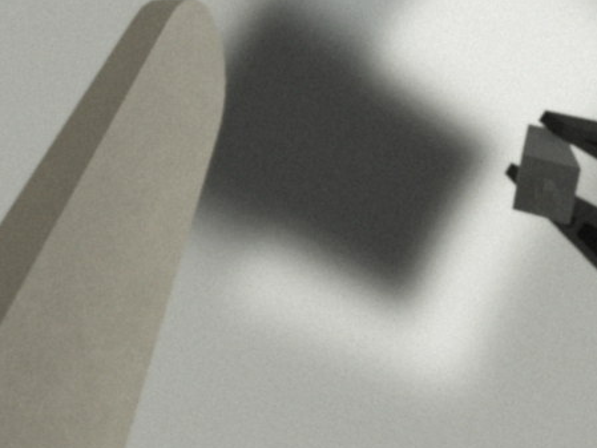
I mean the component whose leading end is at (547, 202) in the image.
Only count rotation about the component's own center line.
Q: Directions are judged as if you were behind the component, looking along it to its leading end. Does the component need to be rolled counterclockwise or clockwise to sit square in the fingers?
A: Counterclockwise
